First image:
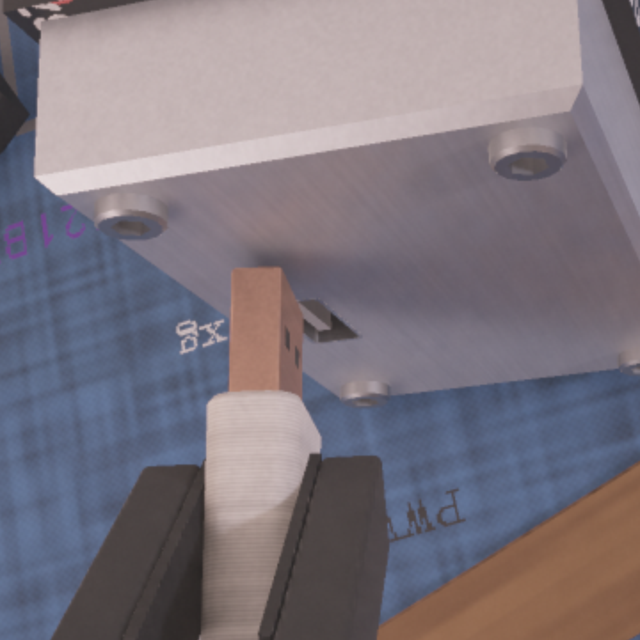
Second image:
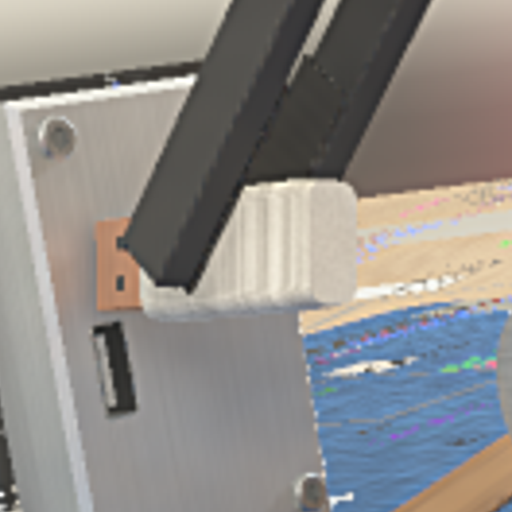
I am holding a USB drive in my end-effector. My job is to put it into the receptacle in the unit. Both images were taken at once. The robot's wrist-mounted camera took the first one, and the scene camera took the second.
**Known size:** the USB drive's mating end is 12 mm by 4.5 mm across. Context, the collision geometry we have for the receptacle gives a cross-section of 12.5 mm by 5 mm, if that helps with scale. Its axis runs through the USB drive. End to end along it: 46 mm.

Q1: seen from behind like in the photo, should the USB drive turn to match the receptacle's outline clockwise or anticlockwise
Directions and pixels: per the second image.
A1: anticlockwise
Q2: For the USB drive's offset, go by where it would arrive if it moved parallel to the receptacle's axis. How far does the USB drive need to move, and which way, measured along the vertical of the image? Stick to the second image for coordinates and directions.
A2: 13.7 mm toward the bottom
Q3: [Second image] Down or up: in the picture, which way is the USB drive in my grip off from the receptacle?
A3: up
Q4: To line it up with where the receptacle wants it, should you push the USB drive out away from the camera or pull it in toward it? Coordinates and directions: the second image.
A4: Push out
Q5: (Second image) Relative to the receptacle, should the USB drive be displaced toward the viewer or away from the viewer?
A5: Away from the viewer
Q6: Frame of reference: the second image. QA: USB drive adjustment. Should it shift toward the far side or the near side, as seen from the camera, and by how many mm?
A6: Far side, 1.1 mm
